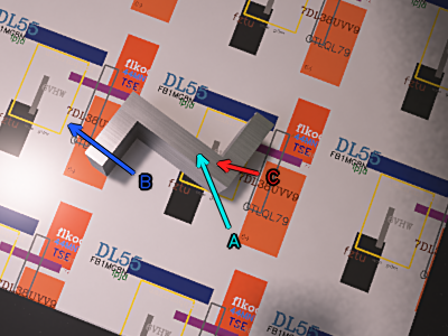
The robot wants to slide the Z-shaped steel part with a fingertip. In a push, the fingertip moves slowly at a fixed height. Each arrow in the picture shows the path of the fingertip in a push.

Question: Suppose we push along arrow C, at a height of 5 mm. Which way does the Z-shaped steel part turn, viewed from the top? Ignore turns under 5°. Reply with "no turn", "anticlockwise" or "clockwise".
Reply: no turn
